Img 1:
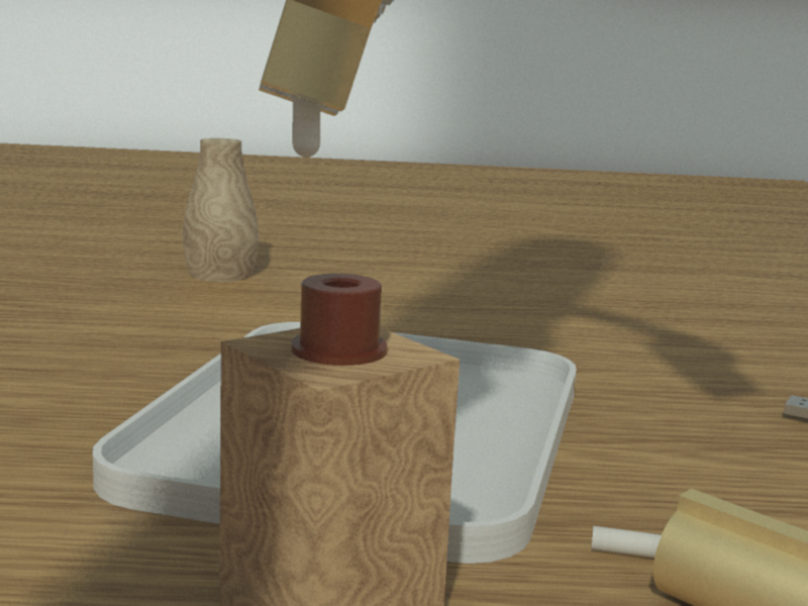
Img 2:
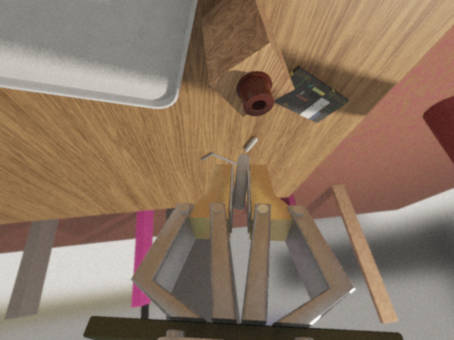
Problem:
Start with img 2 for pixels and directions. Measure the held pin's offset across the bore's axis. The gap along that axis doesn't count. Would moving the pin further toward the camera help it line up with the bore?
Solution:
Yes
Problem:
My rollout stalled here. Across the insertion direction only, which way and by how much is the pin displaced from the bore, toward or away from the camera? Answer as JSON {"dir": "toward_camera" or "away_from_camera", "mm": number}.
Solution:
{"dir": "away_from_camera", "mm": 6}
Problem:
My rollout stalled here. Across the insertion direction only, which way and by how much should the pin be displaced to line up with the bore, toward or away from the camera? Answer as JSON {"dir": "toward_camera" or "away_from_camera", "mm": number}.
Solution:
{"dir": "toward_camera", "mm": 6}
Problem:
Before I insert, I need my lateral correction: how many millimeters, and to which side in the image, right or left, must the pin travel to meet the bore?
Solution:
15 mm, right
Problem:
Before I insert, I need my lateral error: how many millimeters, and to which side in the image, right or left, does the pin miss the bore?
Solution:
15 mm, left
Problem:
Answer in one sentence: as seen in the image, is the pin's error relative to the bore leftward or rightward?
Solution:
Its error is leftward.
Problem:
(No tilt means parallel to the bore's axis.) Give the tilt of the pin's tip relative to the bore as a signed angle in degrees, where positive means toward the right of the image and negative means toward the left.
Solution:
+14.6°
